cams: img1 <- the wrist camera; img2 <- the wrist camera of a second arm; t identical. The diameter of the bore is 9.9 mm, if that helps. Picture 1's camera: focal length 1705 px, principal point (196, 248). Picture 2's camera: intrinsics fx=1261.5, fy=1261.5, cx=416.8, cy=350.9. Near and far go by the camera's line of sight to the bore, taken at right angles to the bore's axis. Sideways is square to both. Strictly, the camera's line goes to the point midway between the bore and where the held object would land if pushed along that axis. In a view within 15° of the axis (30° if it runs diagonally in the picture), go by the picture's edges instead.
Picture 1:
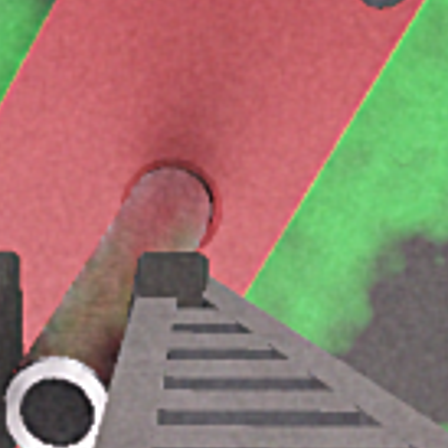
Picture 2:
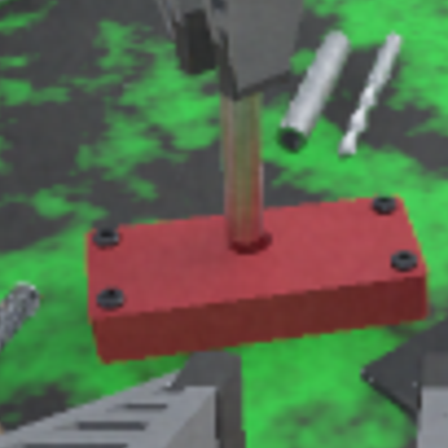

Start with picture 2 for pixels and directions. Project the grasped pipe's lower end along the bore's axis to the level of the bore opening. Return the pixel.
(245, 241)
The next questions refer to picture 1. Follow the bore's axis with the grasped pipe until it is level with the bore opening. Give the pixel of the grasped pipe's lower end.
(172, 201)
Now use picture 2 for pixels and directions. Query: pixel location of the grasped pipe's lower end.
(244, 231)
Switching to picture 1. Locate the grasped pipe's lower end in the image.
(169, 208)
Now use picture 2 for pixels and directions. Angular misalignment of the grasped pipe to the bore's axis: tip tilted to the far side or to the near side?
far side
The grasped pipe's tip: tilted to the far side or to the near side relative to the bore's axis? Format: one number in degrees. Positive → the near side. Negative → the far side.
-2
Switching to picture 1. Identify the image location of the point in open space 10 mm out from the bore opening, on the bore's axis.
(163, 231)
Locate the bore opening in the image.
(171, 208)
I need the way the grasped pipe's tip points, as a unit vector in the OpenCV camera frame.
[0.14, -0.30, 0.94]
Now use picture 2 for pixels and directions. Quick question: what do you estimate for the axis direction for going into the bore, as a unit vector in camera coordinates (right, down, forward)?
[-0.01, 0.75, 0.67]
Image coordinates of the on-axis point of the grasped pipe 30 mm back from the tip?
(241, 131)
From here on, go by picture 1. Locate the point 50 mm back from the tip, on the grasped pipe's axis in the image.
(80, 370)
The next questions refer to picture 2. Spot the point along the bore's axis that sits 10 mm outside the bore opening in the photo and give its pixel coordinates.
(245, 208)
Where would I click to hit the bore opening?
(248, 240)
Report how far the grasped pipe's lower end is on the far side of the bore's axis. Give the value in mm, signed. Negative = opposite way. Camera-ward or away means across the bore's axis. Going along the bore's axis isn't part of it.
-0.4
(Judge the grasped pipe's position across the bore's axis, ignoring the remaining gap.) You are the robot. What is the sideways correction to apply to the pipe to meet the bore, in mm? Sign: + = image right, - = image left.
+0.7 mm
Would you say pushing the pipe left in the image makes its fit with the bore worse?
Yes
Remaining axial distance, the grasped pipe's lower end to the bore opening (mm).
3.3 mm
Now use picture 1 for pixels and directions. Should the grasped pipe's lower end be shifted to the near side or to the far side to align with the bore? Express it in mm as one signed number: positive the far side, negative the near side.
0.8
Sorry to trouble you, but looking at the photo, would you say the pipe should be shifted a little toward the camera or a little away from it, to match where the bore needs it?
away
